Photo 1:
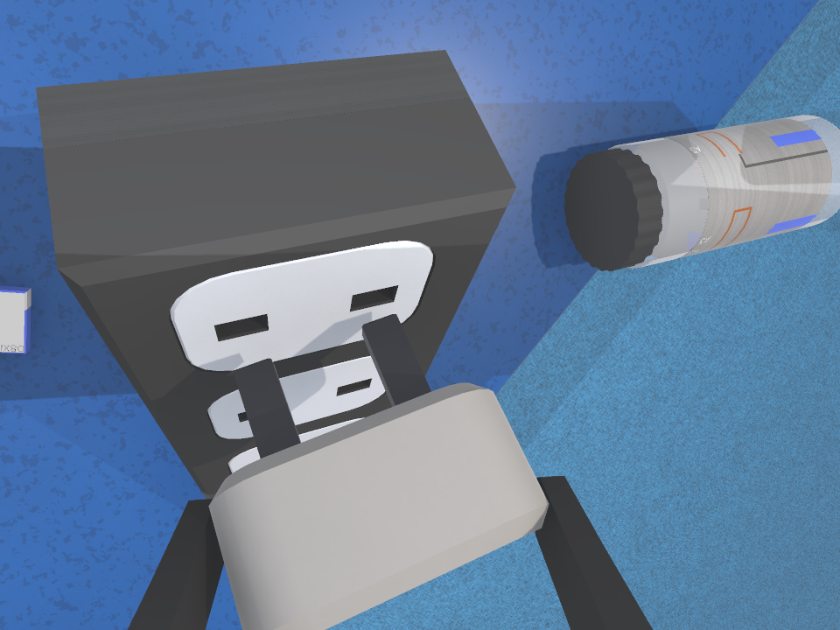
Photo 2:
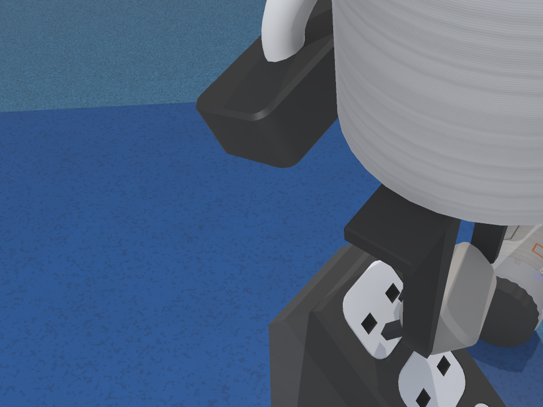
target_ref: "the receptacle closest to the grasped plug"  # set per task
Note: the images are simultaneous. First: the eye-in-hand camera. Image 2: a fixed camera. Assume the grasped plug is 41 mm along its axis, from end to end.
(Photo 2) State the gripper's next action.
Swing the grasped plug's tail end 3° to the near side, pivoting on its leading end. Turn it 7° clockwise, as seen from its tail end. Move the grasped plug 4.0 mm toward the top of the picture and 2.4 mm to the near side. Then push it straight in.

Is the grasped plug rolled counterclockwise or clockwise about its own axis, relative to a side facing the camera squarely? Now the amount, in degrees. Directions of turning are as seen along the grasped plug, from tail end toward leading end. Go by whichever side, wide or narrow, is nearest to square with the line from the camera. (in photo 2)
Counterclockwise, 33°
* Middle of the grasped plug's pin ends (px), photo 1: (317, 344)
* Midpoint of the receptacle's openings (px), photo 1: (310, 312)
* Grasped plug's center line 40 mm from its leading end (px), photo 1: (409, 582)
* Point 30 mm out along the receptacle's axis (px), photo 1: (364, 489)
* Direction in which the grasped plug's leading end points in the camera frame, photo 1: [-0.39, -0.84, 0.38]
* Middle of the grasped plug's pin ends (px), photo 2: (393, 314)
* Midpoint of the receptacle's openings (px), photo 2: (381, 307)
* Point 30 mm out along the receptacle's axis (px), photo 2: (434, 293)
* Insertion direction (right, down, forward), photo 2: [-0.58, 0.31, 0.75]
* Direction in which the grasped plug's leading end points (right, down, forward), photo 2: [-0.62, 0.35, 0.71]
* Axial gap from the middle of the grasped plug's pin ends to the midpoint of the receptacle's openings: 3.8 mm
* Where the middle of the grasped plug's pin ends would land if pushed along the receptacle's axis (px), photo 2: (387, 315)
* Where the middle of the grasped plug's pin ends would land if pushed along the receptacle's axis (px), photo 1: (311, 325)

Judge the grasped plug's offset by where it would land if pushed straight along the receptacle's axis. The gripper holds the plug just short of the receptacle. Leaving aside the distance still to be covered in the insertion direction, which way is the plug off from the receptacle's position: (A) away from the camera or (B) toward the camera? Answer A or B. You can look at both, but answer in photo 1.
A

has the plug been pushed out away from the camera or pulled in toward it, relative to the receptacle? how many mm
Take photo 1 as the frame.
pushed out away from the camera, 4.7 mm
